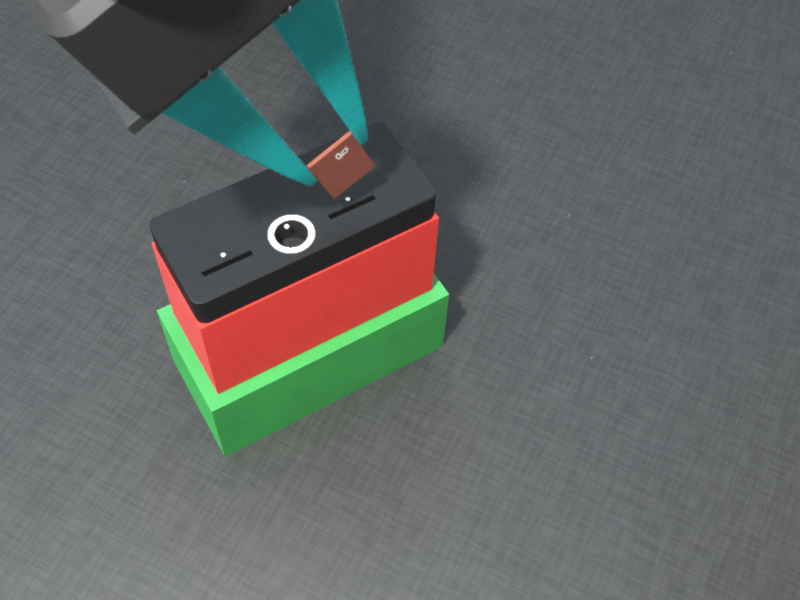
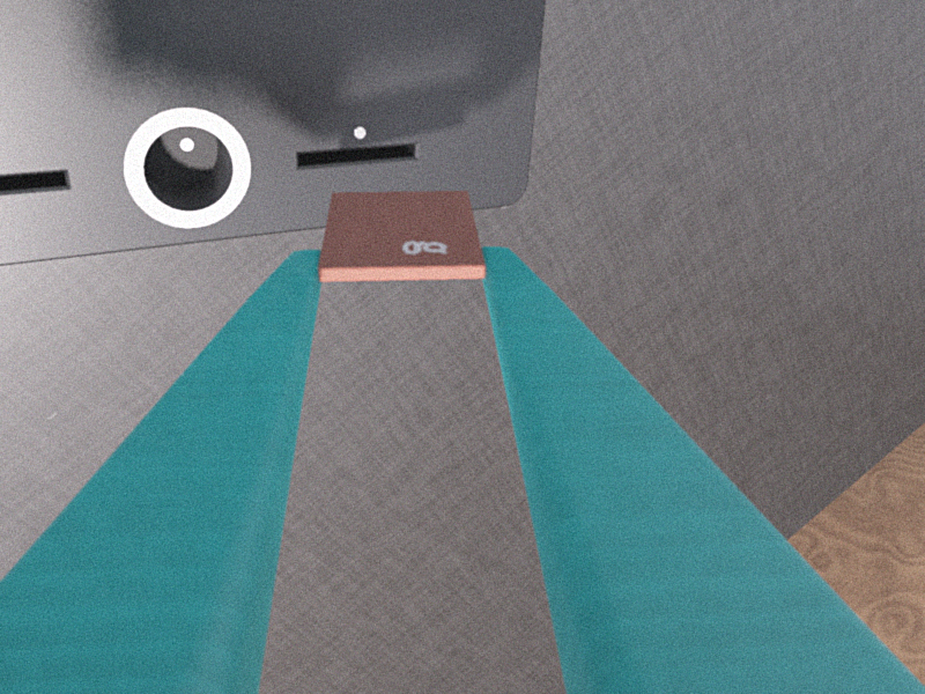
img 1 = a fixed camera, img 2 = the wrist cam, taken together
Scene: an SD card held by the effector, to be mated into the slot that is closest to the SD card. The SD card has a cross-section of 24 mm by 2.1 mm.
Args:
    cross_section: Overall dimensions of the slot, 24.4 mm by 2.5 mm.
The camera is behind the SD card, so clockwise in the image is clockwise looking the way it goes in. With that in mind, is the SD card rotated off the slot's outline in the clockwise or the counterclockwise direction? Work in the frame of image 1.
It's rotated off in the counterclockwise direction.

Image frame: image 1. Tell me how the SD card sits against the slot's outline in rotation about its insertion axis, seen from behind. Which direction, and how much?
Counterclockwise, 3 degrees

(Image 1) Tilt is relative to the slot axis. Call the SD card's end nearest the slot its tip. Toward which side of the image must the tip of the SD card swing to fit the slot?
Left

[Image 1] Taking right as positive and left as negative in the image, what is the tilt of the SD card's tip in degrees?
19°

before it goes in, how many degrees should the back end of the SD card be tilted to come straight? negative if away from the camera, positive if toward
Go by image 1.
-12°

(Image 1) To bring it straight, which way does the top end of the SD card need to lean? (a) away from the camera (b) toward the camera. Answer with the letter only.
a

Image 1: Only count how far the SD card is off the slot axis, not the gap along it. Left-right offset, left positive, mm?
-0.8 mm

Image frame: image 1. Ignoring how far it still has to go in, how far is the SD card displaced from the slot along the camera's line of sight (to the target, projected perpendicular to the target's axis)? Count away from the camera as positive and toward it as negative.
-1.4 mm

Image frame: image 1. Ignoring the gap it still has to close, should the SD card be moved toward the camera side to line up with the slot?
No
